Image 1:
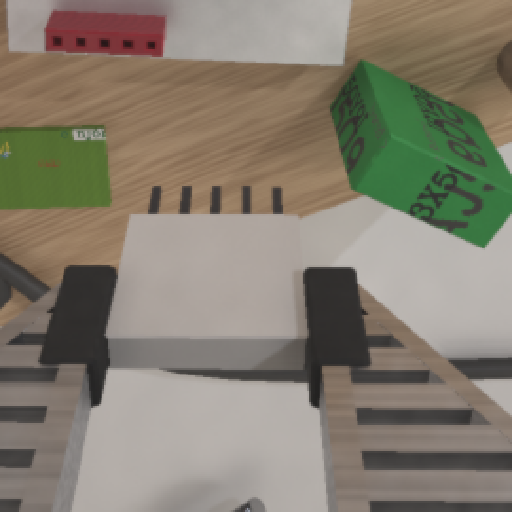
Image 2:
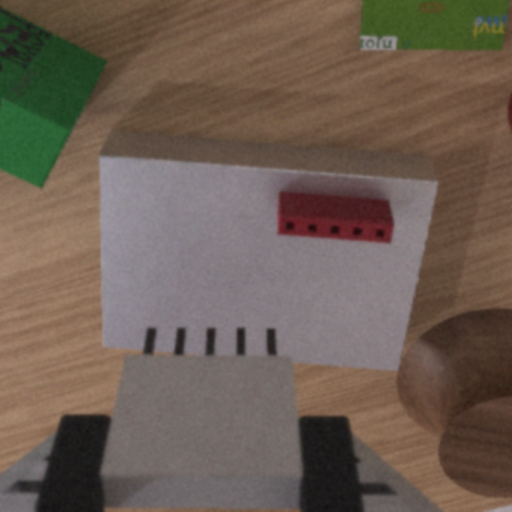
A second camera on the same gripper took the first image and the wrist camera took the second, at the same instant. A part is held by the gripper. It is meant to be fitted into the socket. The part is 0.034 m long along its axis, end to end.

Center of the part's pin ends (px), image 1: (216, 189)
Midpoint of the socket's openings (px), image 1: (103, 44)
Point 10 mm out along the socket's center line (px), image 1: (97, 64)
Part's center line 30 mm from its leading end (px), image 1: (208, 329)
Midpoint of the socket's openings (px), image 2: (335, 230)
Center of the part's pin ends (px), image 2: (211, 331)
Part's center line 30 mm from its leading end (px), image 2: (203, 468)
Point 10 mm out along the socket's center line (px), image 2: (338, 256)
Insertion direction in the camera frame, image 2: [0.04, -0.46, 0.89]
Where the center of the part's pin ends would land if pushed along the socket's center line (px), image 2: (226, 199)
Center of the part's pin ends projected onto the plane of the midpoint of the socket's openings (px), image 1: (216, 72)
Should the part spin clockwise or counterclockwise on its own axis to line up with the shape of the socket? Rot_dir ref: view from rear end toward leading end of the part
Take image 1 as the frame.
Clockwise
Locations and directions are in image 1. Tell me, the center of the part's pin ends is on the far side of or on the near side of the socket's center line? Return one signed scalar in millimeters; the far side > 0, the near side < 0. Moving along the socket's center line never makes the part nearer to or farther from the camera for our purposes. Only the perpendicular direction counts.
+3
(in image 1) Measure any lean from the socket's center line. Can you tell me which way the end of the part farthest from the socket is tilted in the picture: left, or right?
Left
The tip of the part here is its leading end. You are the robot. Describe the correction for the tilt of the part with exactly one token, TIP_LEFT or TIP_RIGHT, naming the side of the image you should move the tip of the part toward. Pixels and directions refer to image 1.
TIP_LEFT
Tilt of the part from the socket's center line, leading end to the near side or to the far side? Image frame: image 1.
Near side
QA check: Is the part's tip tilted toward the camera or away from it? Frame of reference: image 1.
The tip is tilted 3.1° toward the camera.
